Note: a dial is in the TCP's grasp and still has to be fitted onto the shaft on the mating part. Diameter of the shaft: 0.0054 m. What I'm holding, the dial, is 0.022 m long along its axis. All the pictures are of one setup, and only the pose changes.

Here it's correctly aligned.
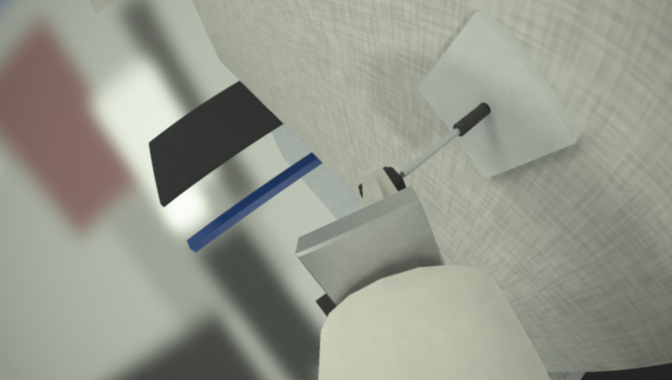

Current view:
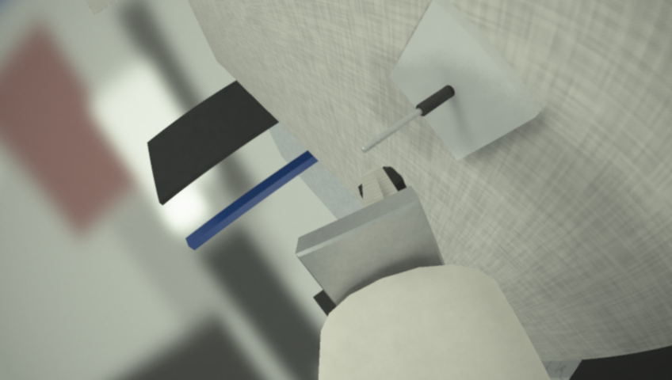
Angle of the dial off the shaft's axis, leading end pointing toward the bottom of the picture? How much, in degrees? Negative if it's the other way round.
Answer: -1
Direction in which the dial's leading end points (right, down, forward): [0.78, -0.59, 0.22]

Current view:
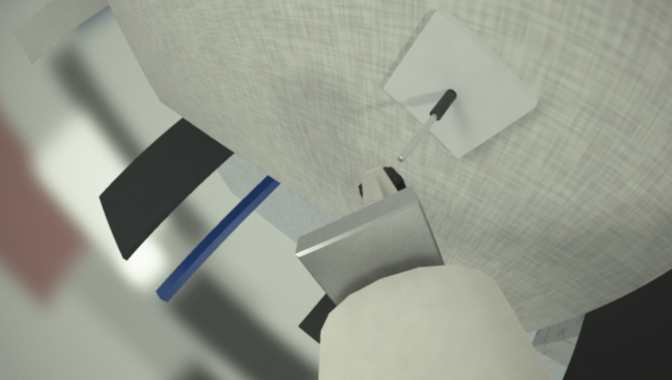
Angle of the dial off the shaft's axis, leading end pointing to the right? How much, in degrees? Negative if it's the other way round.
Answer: 13
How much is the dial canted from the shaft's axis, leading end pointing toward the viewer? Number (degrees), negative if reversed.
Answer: 9
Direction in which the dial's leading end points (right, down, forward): [0.79, -0.57, 0.22]

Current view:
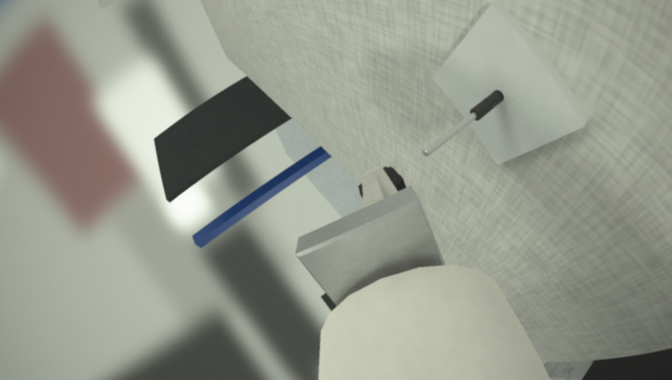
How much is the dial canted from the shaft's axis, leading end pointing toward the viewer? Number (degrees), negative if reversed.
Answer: -1
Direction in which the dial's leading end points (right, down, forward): [0.79, -0.57, 0.22]

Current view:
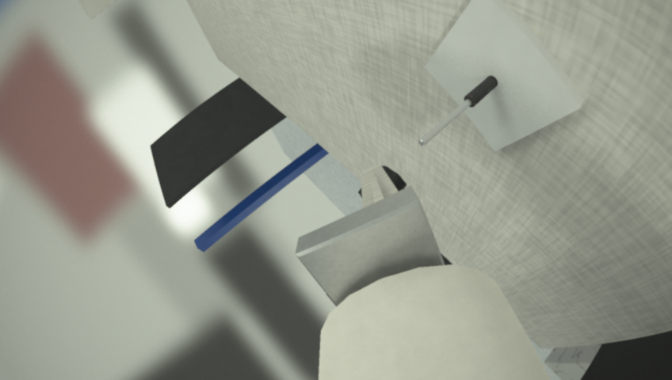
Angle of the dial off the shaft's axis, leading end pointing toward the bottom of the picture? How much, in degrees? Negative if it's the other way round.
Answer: -12
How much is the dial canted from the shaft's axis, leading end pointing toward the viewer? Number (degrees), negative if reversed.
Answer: 6
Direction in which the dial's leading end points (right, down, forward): [0.63, -0.77, 0.11]
